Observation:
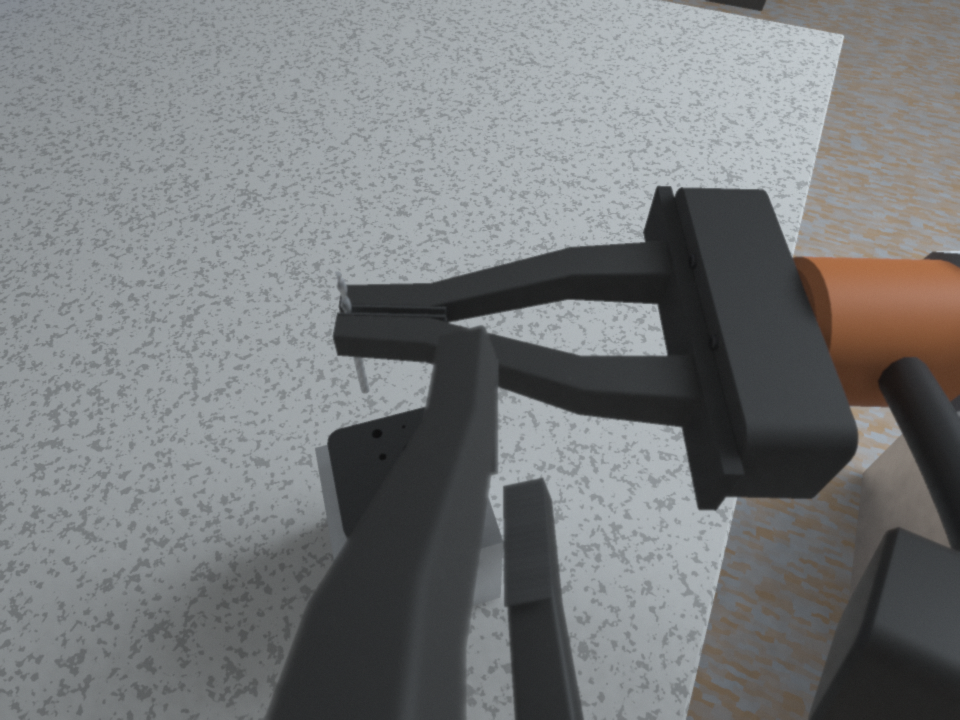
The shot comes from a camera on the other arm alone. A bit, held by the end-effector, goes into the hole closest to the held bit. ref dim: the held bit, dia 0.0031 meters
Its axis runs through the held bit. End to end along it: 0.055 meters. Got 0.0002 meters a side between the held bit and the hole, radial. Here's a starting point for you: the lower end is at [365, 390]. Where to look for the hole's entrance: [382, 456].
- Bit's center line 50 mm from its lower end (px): [341, 286]
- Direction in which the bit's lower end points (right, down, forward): [0.02, 0.69, 0.73]
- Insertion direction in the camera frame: [0.01, 0.60, 0.80]
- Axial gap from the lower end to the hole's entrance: 51 mm
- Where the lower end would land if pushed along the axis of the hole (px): [383, 457]
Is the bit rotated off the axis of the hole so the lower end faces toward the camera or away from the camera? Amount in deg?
Toward, 6.5°
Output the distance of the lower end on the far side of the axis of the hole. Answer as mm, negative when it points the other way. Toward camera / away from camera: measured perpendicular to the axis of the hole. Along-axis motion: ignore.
-1
